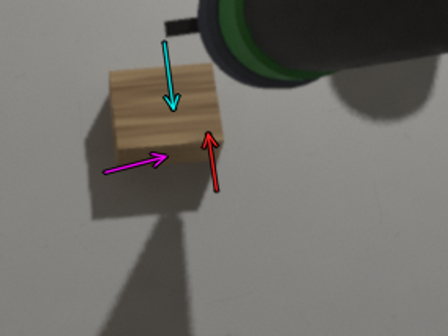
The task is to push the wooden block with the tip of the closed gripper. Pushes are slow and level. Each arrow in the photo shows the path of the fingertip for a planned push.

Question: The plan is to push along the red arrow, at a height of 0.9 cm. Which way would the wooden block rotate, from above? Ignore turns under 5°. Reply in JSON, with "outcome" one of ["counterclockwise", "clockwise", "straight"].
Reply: {"outcome": "counterclockwise"}
